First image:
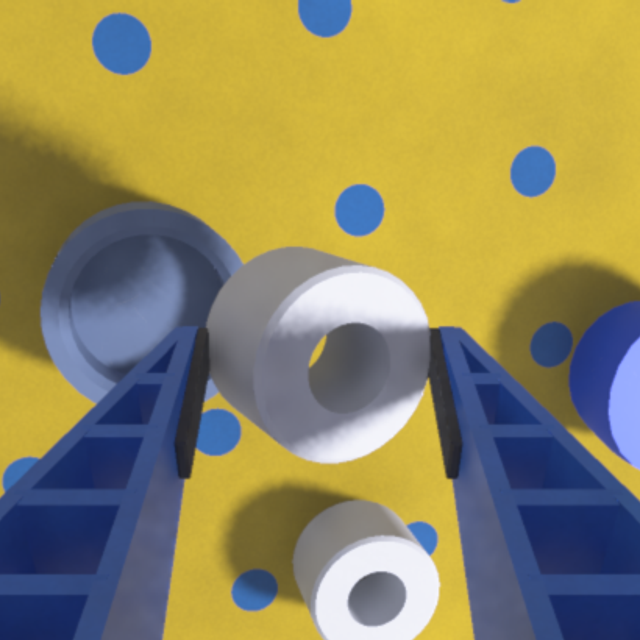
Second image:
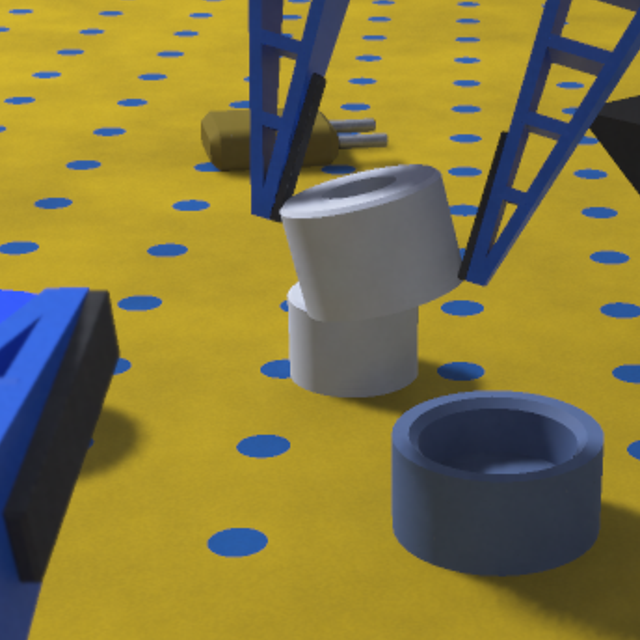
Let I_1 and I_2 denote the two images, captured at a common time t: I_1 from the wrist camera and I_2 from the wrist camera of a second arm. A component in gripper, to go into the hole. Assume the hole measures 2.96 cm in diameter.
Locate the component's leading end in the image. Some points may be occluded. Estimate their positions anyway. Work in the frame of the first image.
[289, 336]

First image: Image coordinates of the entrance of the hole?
[151, 316]

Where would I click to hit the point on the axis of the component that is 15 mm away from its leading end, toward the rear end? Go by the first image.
[334, 360]

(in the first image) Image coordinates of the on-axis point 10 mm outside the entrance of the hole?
[154, 327]

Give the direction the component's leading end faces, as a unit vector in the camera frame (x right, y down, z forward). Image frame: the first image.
[-0.46, -0.27, 0.84]

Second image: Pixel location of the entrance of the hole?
[498, 433]

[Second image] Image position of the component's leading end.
[386, 293]

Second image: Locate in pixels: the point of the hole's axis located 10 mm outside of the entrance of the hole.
[499, 383]

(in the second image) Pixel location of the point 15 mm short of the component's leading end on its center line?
[365, 212]

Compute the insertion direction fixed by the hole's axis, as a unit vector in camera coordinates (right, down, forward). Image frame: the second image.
[-0.03, 0.92, 0.40]

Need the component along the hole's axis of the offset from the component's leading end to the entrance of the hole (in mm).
26 mm

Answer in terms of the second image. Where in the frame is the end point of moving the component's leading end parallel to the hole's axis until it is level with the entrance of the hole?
[387, 425]

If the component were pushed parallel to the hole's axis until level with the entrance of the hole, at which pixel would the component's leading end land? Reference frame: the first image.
[262, 306]

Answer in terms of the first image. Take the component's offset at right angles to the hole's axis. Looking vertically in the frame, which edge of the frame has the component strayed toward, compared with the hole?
The top edge

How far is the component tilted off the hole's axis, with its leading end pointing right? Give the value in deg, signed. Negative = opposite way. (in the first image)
-14

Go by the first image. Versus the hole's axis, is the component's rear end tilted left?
no

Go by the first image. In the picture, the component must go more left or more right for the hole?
More left

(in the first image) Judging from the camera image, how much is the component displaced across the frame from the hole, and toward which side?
21 mm toward the right

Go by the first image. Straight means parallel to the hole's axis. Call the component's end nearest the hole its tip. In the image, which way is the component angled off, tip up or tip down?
Tip up
